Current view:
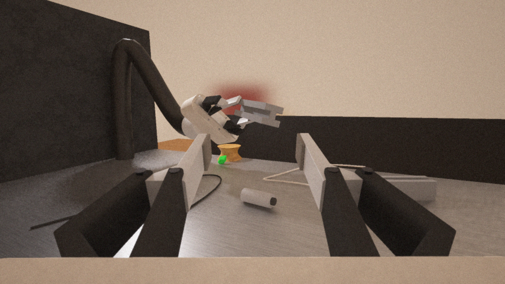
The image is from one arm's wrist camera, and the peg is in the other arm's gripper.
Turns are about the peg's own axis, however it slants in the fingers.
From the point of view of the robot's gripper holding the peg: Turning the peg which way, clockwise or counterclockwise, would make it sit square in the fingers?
counterclockwise
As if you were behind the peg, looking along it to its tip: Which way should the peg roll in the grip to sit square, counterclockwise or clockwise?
counterclockwise
